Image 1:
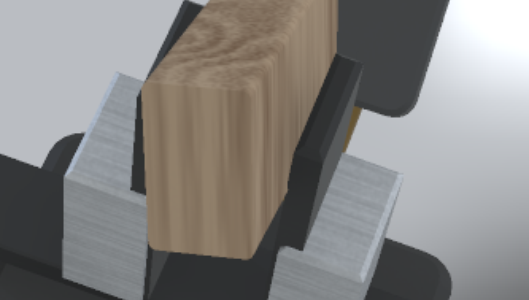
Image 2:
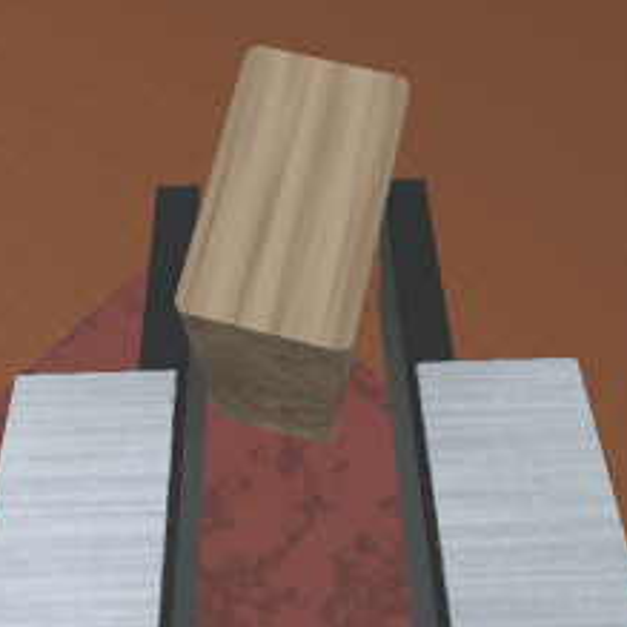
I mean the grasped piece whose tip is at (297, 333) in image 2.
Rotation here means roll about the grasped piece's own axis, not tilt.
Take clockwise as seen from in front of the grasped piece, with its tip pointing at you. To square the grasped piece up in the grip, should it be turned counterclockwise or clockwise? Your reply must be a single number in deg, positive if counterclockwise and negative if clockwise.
-15
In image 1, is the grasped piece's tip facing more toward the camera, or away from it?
toward
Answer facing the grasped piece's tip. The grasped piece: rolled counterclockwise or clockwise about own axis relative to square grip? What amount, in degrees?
15° counterclockwise
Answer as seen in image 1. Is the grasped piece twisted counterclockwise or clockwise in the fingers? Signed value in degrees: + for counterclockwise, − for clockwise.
15
